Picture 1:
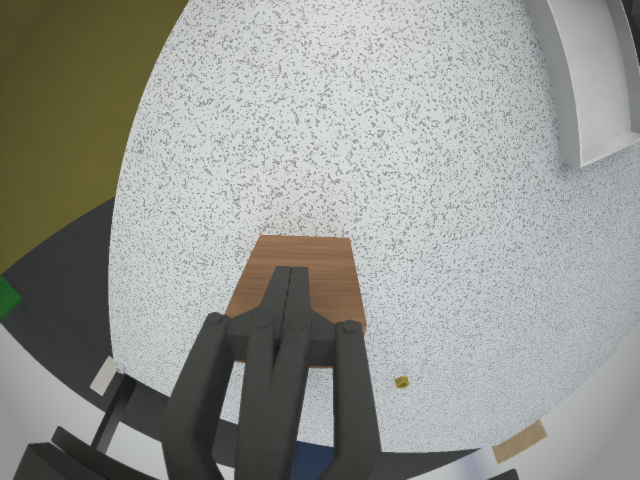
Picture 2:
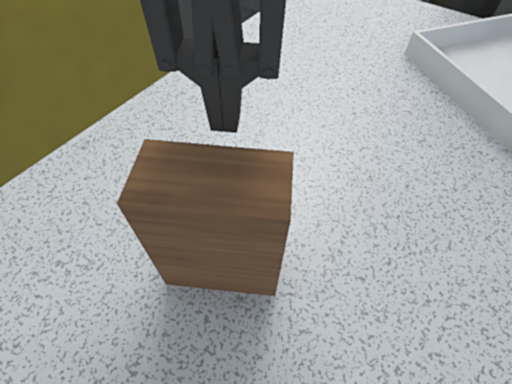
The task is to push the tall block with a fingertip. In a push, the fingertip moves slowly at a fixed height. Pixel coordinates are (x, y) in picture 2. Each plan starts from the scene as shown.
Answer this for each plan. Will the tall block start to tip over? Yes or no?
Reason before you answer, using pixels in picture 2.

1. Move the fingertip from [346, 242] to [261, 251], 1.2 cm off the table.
Center of mass: [219, 229]
The push is 1.2 cm up, and the edge of the base is 3.5 cm past the center of mass.
Tipping takes table friction over about 2.9, and most tables have less.
Answer: No

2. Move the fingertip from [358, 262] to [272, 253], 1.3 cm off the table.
Center of mass: [219, 229]
The push is 1.3 cm up, and the edge of the base is 3.3 cm past the center of mass.
Tipping takes table friction over about 2.5, and most tables have less.
Answer: No

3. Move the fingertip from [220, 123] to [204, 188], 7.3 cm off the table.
Center of mass: [219, 229]
The push is 7.3 cm up, and the edge of the base is 1.8 cm past the center of mass.
Tipping takes table friction over about 0.2, and most tables have more.
Answer: Yes

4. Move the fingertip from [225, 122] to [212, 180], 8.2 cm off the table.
Center of mass: [219, 229]
The push is 8.2 cm up, and the edge of the base is 1.7 cm past the center of mass.
Tipping takes table friction over about 0.2, and most tables have more.
Answer: Yes

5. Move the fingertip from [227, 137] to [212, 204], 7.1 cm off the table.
Center of mass: [219, 229]
The push is 7.1 cm up, and the edge of the base is 1.7 cm past the center of mass.
Tipping takes table friction over about 0.2, and most tables have more.
Answer: Yes
